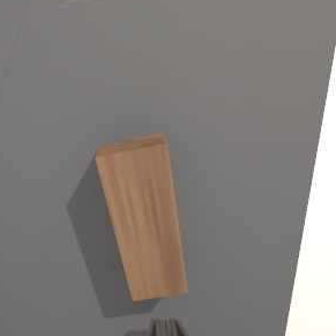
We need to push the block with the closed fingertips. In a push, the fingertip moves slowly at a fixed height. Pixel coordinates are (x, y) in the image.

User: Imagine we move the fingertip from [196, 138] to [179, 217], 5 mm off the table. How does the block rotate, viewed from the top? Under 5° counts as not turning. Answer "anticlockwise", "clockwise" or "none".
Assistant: none
